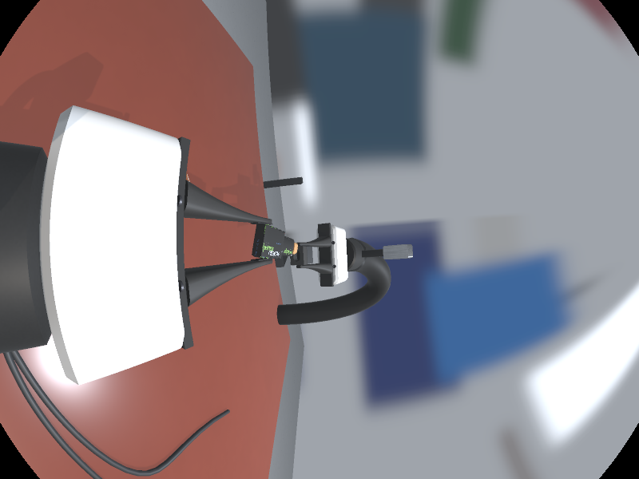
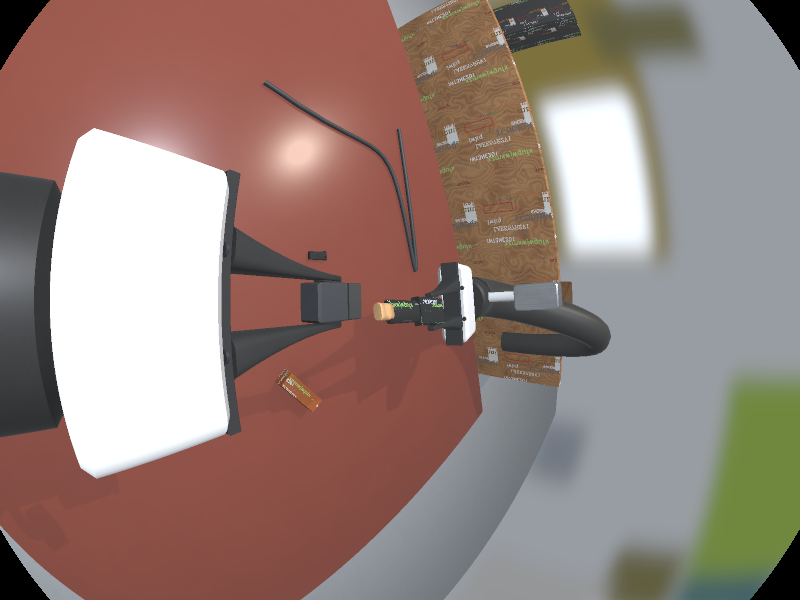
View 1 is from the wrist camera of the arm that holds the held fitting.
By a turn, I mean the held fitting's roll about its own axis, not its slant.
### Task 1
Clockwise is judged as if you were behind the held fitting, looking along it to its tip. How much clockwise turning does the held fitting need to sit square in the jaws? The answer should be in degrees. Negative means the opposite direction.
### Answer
-8
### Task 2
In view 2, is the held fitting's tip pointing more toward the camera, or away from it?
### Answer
toward
